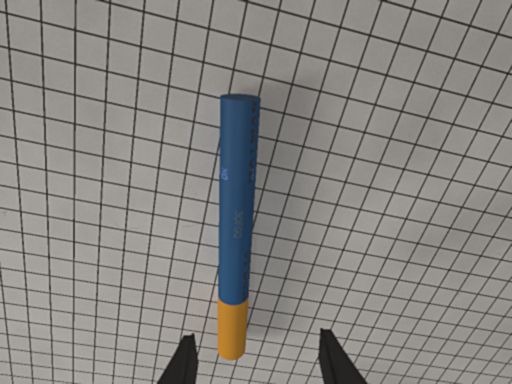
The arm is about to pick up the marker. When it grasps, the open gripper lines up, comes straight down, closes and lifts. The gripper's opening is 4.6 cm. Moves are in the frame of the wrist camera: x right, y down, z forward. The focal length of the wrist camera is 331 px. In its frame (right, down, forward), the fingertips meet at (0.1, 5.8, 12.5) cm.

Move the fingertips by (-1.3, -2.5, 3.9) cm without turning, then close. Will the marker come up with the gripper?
Yes.

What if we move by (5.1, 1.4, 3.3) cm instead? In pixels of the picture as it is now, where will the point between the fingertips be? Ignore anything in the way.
(364, 342)

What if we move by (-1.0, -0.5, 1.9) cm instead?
(233, 313)

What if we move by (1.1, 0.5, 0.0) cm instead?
(286, 359)

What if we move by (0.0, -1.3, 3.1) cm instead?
(257, 287)

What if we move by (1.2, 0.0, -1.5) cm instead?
(293, 368)
